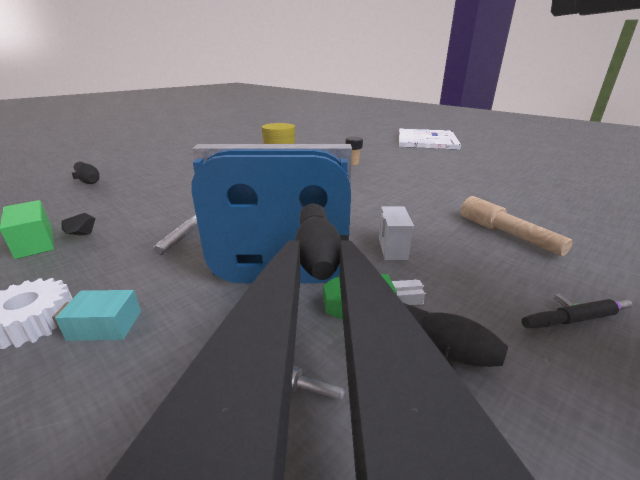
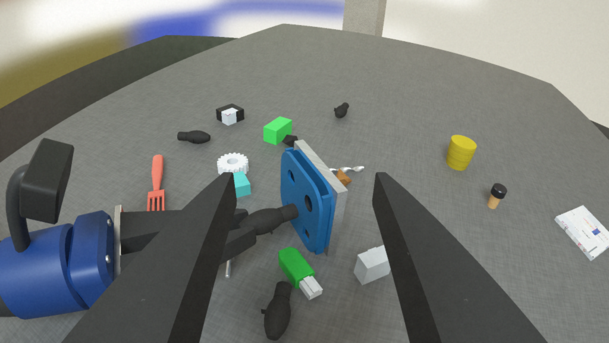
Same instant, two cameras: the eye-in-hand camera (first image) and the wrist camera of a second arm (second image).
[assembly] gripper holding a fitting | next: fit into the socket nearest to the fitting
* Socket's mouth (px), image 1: (313, 198)
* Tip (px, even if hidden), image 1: (312, 215)
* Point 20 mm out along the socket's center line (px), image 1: (312, 216)
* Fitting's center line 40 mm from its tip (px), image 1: (321, 262)
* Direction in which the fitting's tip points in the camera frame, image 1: [-0.10, -0.49, 0.87]
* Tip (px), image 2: (294, 210)
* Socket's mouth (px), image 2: (308, 203)
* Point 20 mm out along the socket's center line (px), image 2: (284, 209)
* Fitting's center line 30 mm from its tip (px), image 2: (259, 222)
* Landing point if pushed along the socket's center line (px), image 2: (307, 206)
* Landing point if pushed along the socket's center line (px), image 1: (313, 205)

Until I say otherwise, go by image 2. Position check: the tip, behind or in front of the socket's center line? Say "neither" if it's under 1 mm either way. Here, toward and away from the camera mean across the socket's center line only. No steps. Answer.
Behind

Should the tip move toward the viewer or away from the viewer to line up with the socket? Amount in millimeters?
Toward, 2.8 mm

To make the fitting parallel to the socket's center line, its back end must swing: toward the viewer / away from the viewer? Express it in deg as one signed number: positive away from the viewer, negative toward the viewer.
4

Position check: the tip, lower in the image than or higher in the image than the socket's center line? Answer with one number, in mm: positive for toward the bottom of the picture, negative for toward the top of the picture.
2.4
